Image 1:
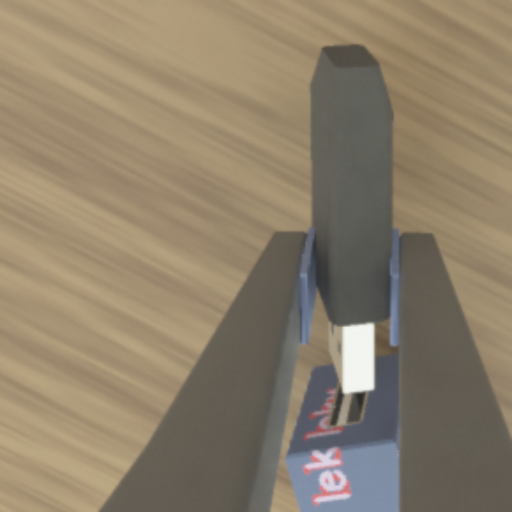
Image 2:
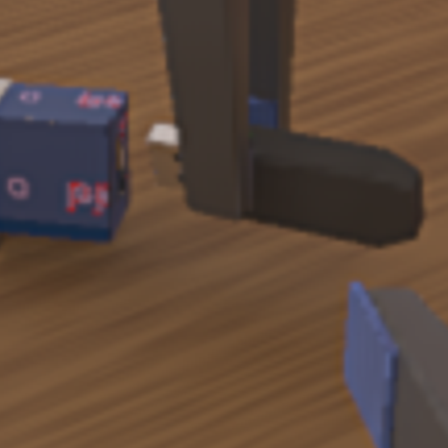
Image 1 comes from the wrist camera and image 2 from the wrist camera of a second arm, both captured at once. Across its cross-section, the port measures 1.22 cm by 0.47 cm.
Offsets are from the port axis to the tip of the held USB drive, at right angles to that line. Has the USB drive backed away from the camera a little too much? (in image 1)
No
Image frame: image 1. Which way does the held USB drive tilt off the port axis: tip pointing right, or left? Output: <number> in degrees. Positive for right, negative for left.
-13.2
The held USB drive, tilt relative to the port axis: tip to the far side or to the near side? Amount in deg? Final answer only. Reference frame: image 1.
3.6 degrees to the far side
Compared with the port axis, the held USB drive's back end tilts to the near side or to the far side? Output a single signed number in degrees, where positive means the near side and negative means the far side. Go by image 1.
3.6
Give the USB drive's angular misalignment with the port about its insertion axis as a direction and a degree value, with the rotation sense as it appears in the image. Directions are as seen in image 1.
anticlockwise 18.9 deg
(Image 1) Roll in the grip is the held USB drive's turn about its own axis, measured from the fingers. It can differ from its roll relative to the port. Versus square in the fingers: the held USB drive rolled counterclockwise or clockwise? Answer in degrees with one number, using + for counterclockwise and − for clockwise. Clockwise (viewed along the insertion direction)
13.9
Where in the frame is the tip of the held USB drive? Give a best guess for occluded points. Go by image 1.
[350, 370]
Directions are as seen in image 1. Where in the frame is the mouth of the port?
[350, 400]
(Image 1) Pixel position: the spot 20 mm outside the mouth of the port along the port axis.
[318, 284]
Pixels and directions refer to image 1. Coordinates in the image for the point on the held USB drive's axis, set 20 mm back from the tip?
[350, 246]
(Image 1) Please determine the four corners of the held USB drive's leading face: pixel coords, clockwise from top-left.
[328, 351], [357, 347], [374, 390], [343, 394]
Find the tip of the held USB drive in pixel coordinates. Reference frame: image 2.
[156, 154]
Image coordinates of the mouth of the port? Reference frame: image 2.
[120, 166]
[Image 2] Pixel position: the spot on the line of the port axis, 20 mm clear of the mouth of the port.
[226, 175]
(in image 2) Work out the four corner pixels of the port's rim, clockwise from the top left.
[122, 131], [123, 190], [118, 201], [116, 141]
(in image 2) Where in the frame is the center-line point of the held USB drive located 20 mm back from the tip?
[258, 174]
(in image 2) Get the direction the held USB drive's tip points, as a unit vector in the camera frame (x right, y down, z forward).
[-0.85, -0.13, 0.50]
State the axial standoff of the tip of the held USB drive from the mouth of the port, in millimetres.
7.5
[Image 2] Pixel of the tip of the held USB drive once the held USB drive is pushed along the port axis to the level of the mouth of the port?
[116, 151]
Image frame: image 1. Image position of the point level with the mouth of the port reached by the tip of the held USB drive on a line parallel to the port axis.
[362, 413]
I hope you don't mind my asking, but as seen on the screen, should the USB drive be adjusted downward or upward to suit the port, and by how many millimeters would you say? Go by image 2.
Downward, 2.7 mm
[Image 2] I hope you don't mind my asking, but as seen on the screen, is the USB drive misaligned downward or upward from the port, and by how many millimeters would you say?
Upward, 2.7 mm
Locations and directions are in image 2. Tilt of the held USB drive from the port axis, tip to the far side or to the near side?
far side
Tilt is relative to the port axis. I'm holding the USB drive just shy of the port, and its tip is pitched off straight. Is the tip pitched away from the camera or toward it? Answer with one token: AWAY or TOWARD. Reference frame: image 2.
AWAY
